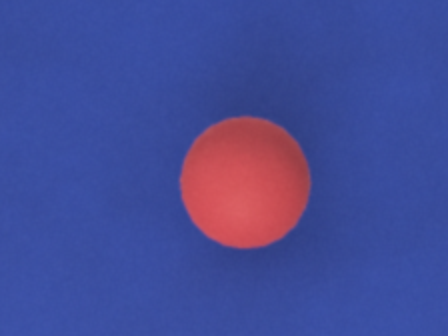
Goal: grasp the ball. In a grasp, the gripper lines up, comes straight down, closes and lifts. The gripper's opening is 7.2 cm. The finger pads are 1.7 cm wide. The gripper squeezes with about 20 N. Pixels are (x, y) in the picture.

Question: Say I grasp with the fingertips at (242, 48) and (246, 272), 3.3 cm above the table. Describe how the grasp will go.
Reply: It slips out of the fingers as they lift.
